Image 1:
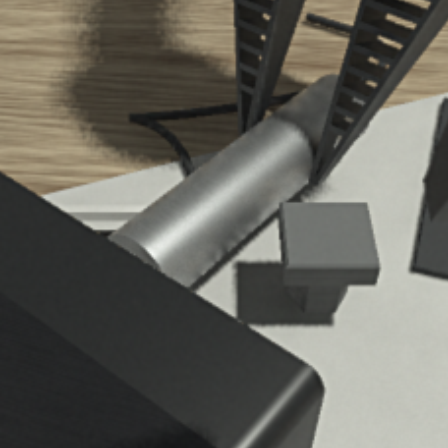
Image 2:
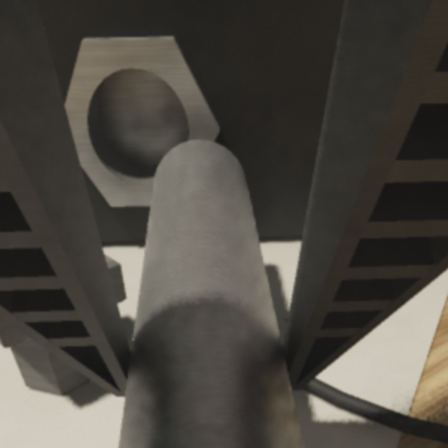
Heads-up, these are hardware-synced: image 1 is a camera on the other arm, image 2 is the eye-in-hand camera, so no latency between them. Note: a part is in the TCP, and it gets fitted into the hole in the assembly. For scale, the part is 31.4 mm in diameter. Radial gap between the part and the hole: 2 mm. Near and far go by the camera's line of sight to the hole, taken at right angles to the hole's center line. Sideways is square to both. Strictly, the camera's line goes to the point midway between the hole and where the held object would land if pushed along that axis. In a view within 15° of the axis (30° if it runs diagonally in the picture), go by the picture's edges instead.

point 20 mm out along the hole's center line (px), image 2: (133, 147)
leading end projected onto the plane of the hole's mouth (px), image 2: (199, 170)
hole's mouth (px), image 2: (139, 131)
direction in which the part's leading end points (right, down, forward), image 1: [-0.63, 0.56, -0.54]

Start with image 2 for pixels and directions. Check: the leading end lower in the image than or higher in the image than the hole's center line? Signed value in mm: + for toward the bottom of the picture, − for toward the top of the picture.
12.5

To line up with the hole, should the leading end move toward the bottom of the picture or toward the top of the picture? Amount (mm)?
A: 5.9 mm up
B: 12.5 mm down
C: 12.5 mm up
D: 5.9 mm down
C
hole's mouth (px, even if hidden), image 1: (128, 326)
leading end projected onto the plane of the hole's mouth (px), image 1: (84, 317)
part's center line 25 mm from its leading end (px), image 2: (201, 226)
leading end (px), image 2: (200, 192)
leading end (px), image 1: (135, 273)

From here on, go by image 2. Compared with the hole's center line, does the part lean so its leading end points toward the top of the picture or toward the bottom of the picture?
up

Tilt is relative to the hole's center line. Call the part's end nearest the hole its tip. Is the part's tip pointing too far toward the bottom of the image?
No
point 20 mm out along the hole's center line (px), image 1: (170, 287)
